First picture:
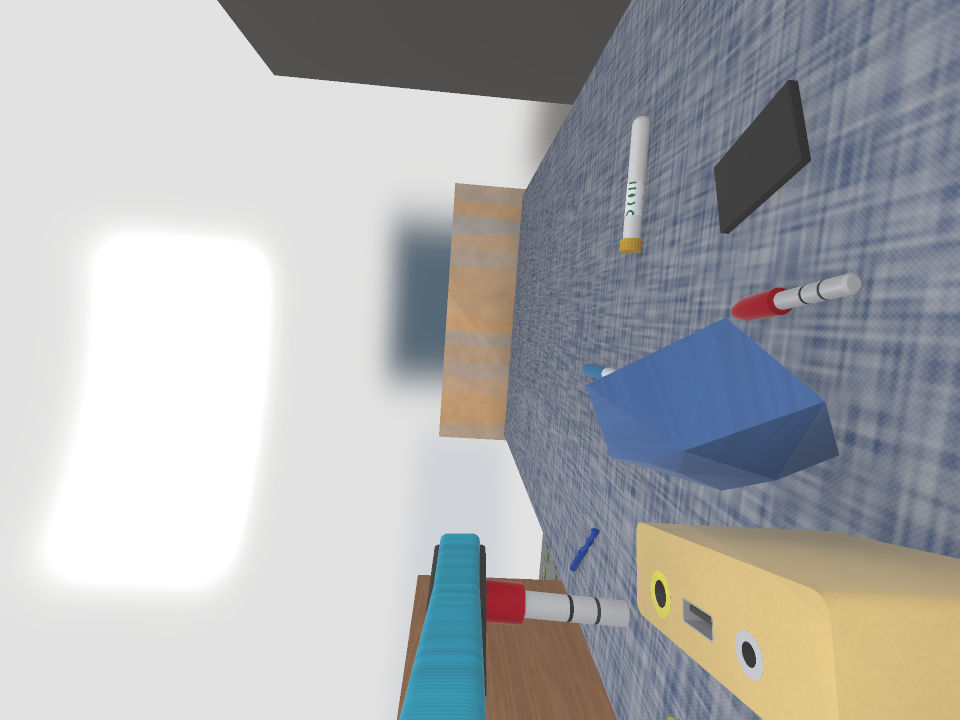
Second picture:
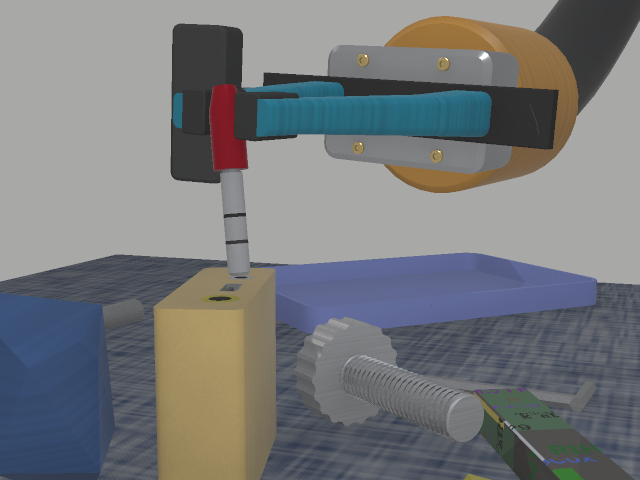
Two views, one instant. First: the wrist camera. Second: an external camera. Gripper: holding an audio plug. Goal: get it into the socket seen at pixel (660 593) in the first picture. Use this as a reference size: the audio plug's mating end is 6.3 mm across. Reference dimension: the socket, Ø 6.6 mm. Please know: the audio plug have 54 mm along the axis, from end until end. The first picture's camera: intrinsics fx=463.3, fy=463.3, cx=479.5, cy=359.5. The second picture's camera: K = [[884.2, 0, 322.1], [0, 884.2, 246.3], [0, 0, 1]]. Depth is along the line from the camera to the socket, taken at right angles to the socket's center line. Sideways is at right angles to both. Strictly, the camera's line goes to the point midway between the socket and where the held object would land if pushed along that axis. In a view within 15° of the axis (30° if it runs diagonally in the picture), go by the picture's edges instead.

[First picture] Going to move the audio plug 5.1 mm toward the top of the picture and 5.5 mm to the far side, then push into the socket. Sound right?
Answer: No. That move goes the wrong way. Swing the audio plug's rear end 3 degrees toward the bottom of the picture and 8 degrees to the far side, pivoting on its tip. Shift the audio plug 5.1 mm toward the top of the picture and 5.5 mm to the near side. Then guide it straight in.
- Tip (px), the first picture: [627, 613]
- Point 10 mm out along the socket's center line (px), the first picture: [623, 592]
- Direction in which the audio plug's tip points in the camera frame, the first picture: [0.97, 0.17, 0.15]
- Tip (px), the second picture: [239, 275]
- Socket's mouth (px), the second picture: [220, 298]
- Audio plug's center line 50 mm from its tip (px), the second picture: [225, 98]
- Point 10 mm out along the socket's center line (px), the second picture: [219, 264]
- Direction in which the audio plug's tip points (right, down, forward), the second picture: [0.08, 1.00, 0.01]
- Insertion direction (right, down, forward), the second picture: [0.00, 0.99, 0.13]
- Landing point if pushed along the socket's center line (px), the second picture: [239, 301]
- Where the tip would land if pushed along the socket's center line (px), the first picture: [654, 614]
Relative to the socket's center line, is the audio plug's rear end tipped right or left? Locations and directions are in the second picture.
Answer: Left
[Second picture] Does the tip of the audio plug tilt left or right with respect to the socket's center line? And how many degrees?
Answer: Right, 4 degrees
